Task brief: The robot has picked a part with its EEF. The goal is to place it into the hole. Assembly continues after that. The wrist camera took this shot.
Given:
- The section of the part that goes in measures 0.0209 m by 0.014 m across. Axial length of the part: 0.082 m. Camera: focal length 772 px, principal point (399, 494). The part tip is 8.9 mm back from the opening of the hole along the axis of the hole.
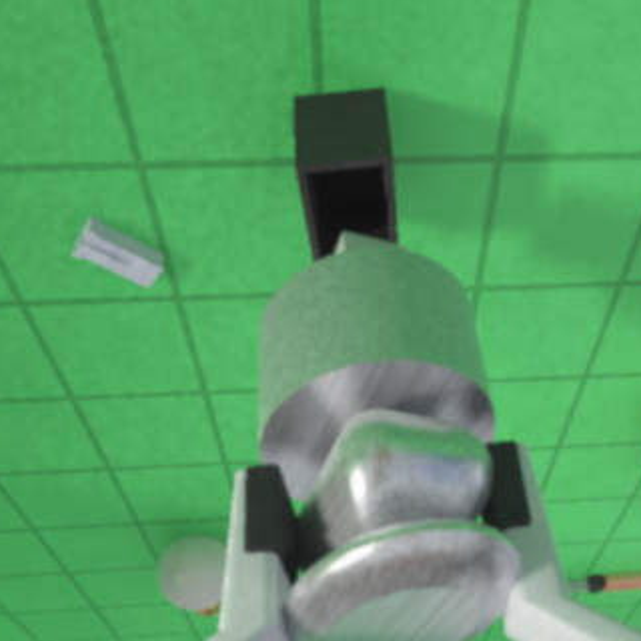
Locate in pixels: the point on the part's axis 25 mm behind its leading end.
(368, 362)

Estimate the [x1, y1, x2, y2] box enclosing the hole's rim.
[304, 165, 391, 261]

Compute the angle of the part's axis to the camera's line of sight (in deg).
42 degrees

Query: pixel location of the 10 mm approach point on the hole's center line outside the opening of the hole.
(353, 249)

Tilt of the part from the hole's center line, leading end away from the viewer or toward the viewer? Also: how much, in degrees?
Away, 2 degrees

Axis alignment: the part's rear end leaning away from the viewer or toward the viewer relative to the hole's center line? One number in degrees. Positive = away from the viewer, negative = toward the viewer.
-2

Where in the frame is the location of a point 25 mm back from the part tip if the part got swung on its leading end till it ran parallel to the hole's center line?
(365, 365)

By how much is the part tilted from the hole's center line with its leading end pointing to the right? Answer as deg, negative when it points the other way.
-1

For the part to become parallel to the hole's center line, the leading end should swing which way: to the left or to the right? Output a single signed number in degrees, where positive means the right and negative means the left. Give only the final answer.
1

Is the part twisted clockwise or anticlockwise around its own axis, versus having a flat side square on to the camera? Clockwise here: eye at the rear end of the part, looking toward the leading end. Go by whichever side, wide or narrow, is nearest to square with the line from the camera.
Clockwise

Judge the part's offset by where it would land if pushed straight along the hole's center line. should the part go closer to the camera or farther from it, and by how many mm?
closer to the camera, 8 mm

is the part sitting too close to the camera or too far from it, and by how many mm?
too far from the camera, 8 mm

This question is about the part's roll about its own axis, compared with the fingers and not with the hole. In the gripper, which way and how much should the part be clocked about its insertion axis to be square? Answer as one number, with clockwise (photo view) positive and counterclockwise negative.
-24°

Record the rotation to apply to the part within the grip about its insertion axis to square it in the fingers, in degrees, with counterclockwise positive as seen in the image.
+24°

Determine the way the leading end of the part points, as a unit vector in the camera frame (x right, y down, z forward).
[-0.11, -0.84, 0.53]

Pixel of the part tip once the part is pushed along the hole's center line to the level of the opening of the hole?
(356, 245)

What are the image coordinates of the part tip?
(358, 274)

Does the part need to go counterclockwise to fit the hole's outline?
Yes

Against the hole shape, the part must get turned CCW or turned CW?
CCW

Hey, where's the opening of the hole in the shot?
(350, 216)
